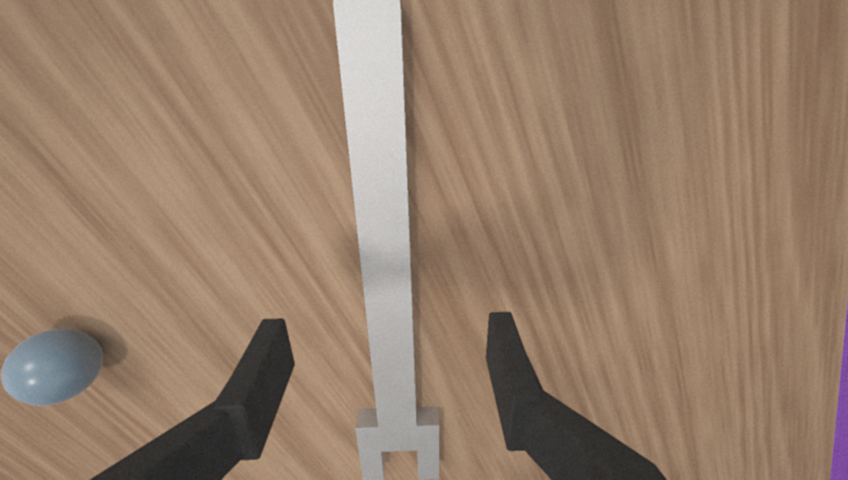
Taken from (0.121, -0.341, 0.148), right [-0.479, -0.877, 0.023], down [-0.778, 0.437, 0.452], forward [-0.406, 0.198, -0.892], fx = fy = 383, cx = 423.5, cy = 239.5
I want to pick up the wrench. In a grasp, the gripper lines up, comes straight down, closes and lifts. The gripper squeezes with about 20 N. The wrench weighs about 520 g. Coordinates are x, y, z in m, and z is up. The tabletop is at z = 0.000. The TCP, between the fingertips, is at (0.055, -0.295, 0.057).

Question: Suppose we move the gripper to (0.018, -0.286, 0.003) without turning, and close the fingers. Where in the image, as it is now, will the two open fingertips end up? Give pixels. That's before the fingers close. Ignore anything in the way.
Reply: (356, 324) and (481, 320)

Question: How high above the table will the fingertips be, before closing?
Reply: 0.003 m

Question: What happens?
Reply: It's held firmly, and lifts cleanly.
